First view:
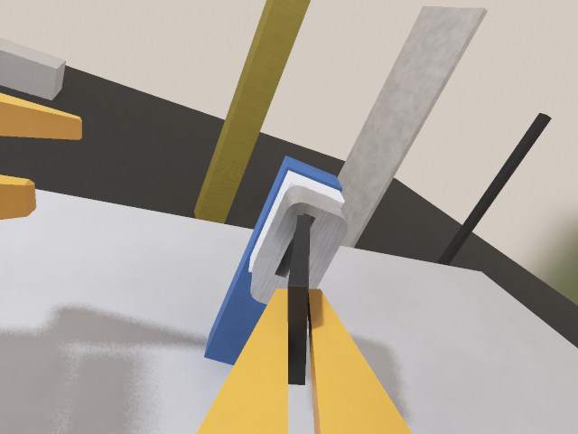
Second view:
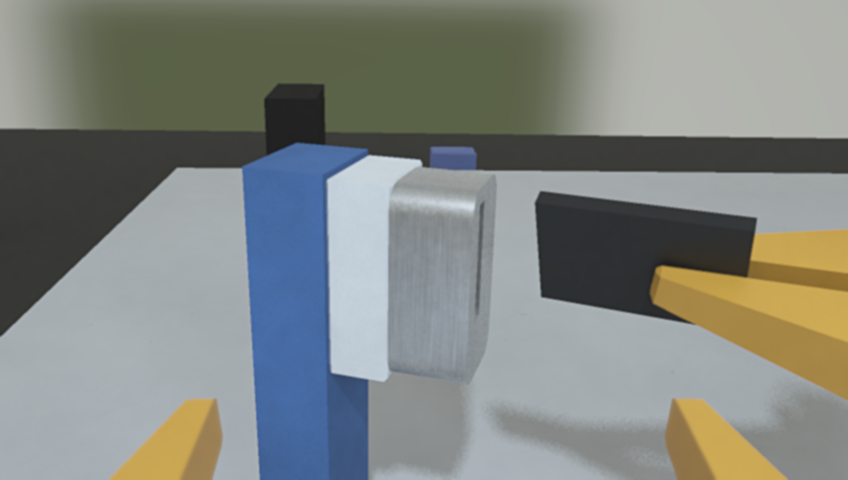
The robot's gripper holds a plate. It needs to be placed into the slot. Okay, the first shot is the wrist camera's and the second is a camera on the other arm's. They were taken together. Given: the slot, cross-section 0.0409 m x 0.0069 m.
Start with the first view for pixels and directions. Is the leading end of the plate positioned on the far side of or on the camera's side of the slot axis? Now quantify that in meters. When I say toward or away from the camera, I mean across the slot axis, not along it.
0.007 m to the camera's side

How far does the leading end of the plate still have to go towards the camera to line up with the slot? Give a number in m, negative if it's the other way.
-0.007

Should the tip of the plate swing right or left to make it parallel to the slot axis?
left

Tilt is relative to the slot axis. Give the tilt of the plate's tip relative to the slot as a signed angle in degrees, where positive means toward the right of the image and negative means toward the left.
+6°

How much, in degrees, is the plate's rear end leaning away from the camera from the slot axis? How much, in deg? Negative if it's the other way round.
-4

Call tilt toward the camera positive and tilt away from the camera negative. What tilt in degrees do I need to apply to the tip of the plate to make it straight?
+4°

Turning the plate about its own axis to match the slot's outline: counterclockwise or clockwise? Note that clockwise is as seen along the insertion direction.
clockwise

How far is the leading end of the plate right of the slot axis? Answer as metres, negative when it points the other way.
0.004
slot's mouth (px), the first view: (294, 246)
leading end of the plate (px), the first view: (303, 253)
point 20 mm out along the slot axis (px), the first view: (296, 266)
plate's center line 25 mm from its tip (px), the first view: (301, 280)
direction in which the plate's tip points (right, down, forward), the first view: [0.07, -0.36, 0.93]
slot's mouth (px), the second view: (479, 262)
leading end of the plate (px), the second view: (540, 246)
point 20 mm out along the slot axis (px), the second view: (540, 270)
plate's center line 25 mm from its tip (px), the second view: (620, 258)
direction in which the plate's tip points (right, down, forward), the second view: [-0.91, -0.15, 0.38]
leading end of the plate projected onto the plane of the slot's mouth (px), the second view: (480, 239)
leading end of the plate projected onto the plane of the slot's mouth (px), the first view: (300, 235)

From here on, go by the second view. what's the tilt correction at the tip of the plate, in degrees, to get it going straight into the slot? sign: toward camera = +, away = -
+7°

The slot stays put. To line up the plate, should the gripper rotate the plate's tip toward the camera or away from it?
Rotate the tip 7° toward the camera.

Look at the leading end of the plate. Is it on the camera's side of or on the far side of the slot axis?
camera's side

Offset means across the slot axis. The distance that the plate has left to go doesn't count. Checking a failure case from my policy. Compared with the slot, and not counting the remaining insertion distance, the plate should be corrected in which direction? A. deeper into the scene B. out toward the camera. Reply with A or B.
A
